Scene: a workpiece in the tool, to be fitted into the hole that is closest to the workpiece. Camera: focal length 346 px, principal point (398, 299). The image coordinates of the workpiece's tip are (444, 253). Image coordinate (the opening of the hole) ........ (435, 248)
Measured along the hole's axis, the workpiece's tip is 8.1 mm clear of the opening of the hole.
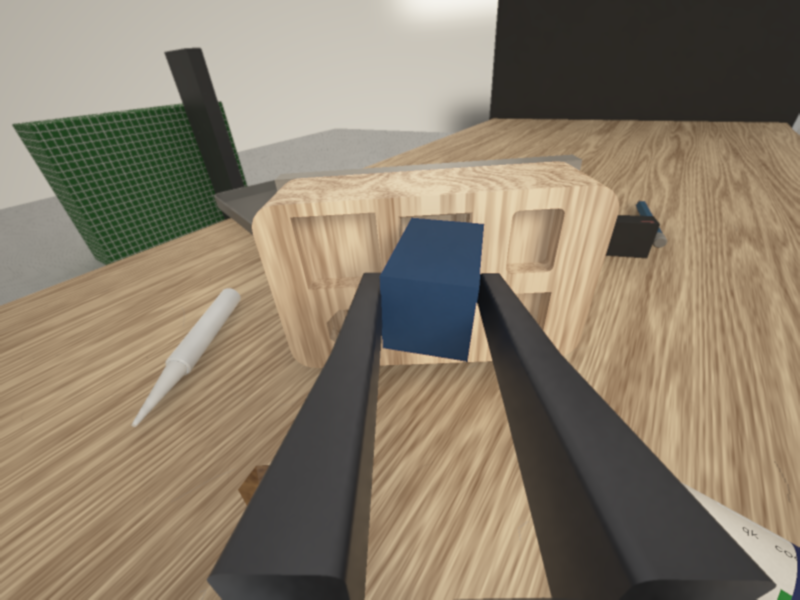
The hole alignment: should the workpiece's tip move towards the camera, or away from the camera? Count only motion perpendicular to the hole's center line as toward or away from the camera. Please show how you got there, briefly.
Tip at (444, 253), hole at (435, 248)
Gap along the axis ≈ 8.1 mm
Pushed straight in, it lands at (442, 244)
Its miss has a component of 2.1 px towards the camera
Scale that way ≈ 2.15 px/mm
Offset = 2.1 / 2.15 = 1.0 mm
Answer: Away
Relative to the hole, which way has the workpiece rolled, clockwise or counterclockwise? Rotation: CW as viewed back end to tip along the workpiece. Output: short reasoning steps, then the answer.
Across its tip, its midline runs from (410, 249) to (479, 256)
Matched to the hole, that would run from (410, 251) to (479, 254)
So it's rolled about 4° clockwise
Answer: Clockwise
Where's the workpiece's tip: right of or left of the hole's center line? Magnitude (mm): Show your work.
Tip at (444, 253), hole at (435, 248)
Gap along the axis ≈ 8.1 mm
Pushed straight in, it lands at (442, 244)
Its miss has a component of 7.9 px right
Scale that way ≈ 2.4 px/mm
Offset = 7.9 / 2.4 = 3.3 mm
Answer: 3.3 mm right
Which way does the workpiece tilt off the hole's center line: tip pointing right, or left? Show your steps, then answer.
Tip at (444, 253)
30 mm back along its center line: (433, 294)
If it were straight, that would be at (453, 294)
The difference has a component of 19.8 px left
At about 3.06 px/mm, that's 19.8 / 3.06 = 6.5 mm
Its back end leans asin(6.5 / 30) = 13° that way, so its tip points right
Answer: Right
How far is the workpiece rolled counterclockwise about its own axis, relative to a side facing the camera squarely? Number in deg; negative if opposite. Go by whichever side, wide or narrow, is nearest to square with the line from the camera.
+10
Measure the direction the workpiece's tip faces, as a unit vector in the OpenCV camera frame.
[0.23, -0.56, 0.80]
